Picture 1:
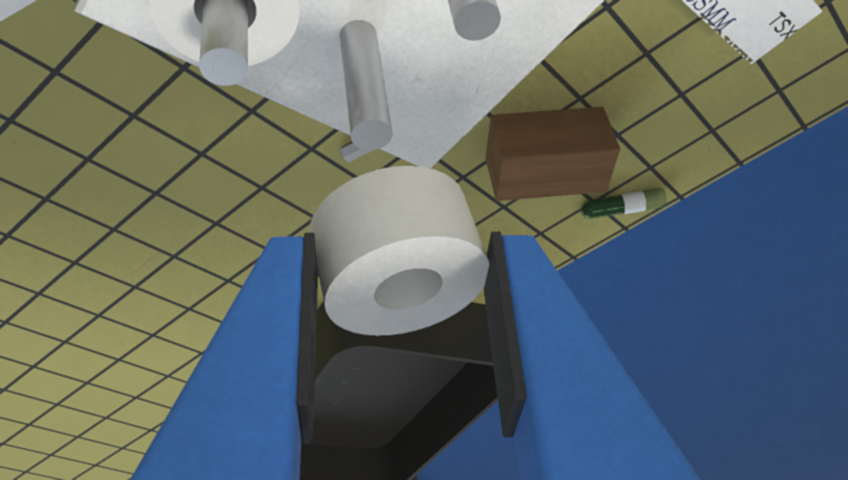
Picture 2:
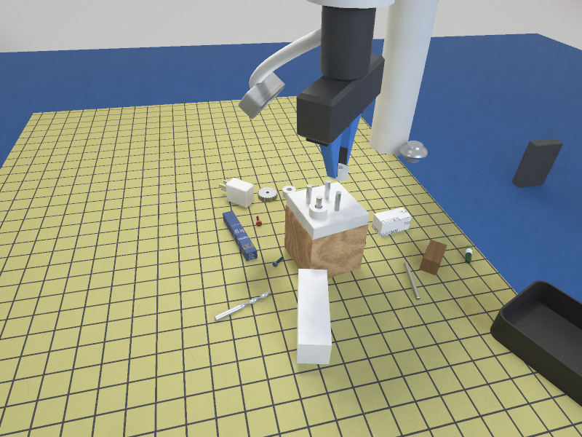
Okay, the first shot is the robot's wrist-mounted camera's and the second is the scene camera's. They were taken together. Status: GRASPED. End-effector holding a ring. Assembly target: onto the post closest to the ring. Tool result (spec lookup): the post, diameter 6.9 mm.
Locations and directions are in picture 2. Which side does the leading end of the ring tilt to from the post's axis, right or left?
left
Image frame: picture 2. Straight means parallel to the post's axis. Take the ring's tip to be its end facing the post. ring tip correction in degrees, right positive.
4
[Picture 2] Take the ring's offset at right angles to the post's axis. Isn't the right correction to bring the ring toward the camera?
Yes
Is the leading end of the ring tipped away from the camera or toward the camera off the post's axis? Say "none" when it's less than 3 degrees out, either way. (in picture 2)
toward
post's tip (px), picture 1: (371, 135)
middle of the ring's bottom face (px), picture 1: (388, 219)
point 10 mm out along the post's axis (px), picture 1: (377, 179)
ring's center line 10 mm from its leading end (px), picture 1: (404, 275)
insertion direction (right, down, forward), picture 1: [-0.13, -0.78, 0.61]
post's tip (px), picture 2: (338, 192)
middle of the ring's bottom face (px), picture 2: (337, 176)
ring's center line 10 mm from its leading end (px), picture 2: (339, 169)
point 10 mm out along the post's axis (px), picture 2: (339, 185)
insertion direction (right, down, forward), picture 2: [-0.03, 0.78, 0.62]
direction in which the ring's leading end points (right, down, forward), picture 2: [-0.11, 0.83, 0.54]
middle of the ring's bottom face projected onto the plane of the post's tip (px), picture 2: (335, 191)
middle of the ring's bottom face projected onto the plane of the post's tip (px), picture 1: (373, 117)
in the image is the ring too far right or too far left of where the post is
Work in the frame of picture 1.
too far right
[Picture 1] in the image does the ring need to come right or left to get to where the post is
left
